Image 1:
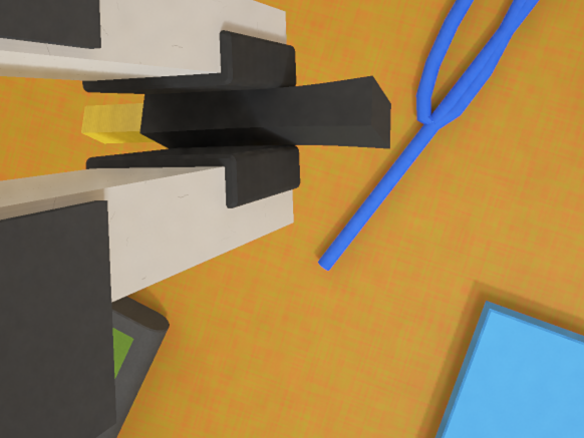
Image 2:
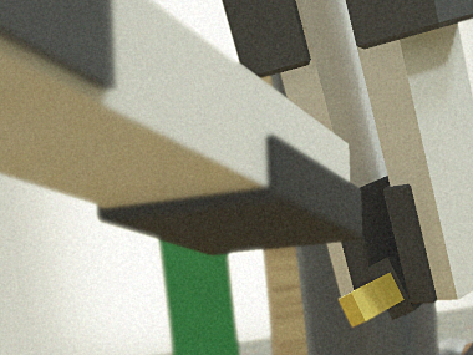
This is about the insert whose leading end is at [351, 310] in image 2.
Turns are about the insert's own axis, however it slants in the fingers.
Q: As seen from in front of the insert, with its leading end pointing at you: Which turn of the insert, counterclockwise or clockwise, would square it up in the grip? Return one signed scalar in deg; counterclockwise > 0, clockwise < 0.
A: -18
